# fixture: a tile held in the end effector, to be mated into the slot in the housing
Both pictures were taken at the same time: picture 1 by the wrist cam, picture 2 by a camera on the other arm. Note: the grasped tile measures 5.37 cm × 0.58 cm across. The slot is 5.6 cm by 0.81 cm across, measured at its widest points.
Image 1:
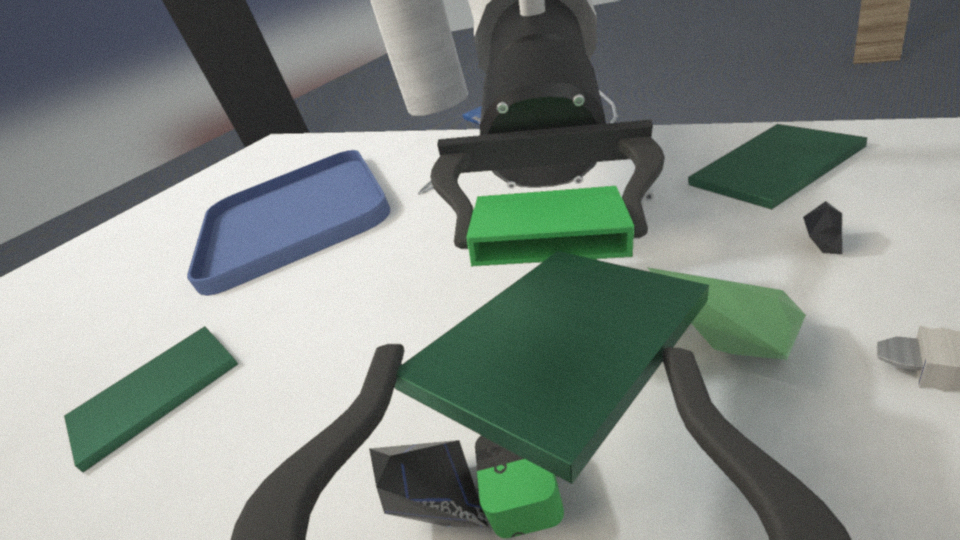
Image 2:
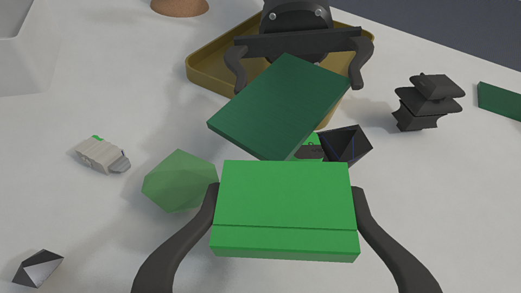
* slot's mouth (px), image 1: [549, 247]
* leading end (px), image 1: [626, 273]
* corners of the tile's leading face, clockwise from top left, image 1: [557, 250], [709, 284], [707, 300], [558, 264]
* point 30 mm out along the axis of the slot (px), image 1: [552, 289]
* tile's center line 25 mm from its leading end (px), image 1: [590, 307]
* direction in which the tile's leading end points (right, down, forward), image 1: [0.63, -0.41, 0.66]
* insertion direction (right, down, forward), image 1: [0.08, -0.49, 0.87]
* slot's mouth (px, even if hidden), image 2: [284, 167]
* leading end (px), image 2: [240, 145]
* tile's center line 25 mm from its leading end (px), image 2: [267, 118]
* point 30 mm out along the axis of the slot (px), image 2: [285, 124]
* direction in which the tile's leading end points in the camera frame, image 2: [-0.61, 0.66, -0.43]
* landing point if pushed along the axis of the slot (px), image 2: [236, 170]
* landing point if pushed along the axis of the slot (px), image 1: [618, 251]

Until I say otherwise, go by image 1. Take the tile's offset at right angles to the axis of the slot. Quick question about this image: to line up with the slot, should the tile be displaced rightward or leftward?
It should be displaced leftward.

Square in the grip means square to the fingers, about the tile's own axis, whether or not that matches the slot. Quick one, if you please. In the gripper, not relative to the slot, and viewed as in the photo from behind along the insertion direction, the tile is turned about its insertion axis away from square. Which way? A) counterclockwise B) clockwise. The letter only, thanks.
A

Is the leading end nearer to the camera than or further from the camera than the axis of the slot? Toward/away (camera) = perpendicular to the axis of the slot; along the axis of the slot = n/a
further

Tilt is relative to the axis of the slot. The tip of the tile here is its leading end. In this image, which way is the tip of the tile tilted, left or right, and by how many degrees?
Right, 33.6 degrees

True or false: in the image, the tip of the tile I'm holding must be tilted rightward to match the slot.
False

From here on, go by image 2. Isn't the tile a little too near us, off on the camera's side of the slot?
No
